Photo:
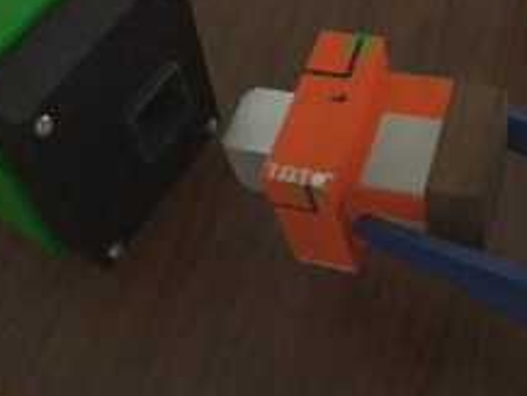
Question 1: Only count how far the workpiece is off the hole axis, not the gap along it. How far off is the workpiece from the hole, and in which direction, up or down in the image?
3.2 mm up
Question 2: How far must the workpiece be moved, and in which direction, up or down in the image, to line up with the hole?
3.2 mm down
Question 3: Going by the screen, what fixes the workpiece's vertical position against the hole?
Bring it lower
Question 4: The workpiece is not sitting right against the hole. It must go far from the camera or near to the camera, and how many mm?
Far from the camera, by 5.8 mm.
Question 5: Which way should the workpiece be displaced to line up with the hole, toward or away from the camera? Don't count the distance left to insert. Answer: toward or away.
away
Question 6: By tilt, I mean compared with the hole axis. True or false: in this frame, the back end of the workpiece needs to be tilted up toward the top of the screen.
False
